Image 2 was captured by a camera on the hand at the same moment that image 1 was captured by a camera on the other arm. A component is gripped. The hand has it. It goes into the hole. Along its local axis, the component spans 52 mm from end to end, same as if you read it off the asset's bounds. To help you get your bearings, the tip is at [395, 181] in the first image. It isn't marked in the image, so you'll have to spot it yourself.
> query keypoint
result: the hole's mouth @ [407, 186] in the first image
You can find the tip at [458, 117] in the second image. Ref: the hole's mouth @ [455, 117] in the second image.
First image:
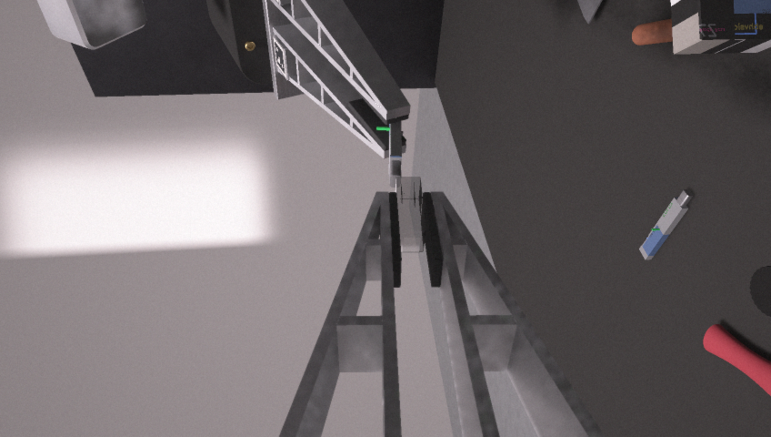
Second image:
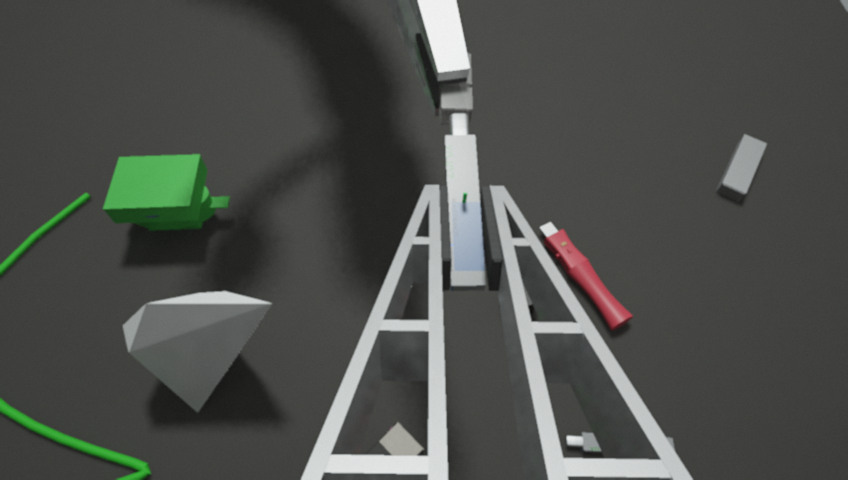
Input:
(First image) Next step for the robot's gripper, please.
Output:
Twist the component 2° clockwise, as seen from its rear end. Move the component 3.7 mm right. Then push it straight in.

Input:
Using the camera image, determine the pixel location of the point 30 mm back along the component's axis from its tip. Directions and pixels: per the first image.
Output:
[395, 128]

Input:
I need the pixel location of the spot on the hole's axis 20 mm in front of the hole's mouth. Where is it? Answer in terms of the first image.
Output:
[404, 147]

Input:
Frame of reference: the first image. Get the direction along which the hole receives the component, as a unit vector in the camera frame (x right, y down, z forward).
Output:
[0.02, 0.72, -0.70]

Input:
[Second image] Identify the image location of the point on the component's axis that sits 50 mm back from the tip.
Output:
[467, 278]

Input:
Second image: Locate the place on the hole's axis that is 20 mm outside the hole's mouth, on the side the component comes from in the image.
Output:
[456, 173]

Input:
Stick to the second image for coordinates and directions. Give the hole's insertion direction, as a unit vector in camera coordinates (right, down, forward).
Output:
[0.01, -0.89, 0.46]

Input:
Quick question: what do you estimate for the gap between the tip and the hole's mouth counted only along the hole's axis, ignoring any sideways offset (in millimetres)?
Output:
2.9 mm

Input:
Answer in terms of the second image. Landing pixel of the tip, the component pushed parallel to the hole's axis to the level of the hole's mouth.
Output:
[458, 109]

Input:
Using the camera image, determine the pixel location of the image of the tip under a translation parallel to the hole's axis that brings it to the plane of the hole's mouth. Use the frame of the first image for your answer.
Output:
[395, 187]

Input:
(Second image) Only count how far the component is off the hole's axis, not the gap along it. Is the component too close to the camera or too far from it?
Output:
Too close

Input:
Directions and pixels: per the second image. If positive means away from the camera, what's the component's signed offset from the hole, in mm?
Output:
-3.6 mm
